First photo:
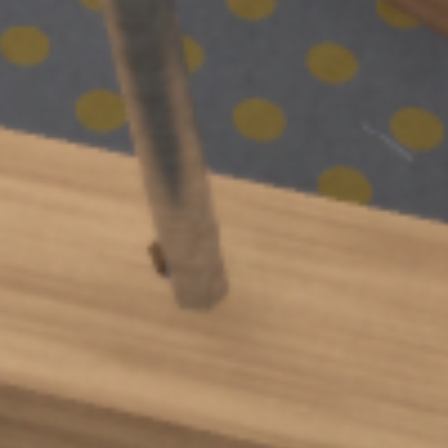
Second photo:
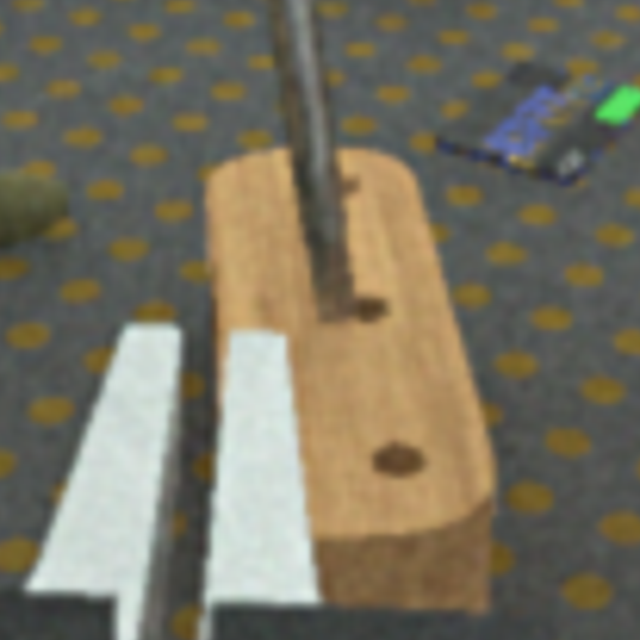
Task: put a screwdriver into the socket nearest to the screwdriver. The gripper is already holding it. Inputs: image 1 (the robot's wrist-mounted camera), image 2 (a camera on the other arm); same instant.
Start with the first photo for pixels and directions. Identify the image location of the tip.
(199, 288)
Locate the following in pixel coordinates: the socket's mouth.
(180, 255)
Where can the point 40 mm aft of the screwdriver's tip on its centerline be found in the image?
(144, 30)
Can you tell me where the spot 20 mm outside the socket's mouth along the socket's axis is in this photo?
(206, 121)
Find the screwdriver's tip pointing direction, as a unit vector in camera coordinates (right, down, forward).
[0.20, 0.64, 0.74]
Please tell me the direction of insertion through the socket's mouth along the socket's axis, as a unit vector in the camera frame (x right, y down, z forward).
[-0.02, 0.70, 0.72]
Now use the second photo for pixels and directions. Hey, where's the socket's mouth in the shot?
(365, 308)
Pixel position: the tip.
(337, 316)
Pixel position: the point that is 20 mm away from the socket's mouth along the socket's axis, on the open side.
(367, 159)
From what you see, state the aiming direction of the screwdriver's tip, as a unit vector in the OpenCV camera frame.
[0.11, 0.91, 0.40]
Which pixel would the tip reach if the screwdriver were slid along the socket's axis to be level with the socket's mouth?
(337, 321)
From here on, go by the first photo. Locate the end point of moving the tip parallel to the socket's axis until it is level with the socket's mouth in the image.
(198, 292)
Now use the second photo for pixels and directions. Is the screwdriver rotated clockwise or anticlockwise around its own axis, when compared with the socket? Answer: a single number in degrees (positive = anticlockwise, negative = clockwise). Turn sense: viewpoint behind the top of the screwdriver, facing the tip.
-2
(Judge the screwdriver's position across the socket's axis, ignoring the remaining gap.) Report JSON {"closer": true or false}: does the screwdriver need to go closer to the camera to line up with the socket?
{"closer": false}
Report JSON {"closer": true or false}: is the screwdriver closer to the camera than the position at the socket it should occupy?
{"closer": true}
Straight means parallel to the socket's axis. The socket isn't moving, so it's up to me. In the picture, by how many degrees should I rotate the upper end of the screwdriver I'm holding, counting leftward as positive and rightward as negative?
-8°
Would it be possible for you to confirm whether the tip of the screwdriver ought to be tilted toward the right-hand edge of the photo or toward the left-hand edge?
It ought to be tilted toward the left-hand edge.
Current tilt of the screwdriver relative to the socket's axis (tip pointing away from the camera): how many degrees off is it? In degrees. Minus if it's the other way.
-11
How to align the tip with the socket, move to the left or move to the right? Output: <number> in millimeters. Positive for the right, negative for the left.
3.3
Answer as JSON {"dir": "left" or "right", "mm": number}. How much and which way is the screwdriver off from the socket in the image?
{"dir": "left", "mm": 3.3}
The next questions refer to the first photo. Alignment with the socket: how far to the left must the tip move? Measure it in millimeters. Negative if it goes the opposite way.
2.3
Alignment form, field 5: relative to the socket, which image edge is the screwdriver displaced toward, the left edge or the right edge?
Right edge
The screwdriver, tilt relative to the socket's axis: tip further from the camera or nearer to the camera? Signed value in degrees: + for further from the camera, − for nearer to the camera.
7
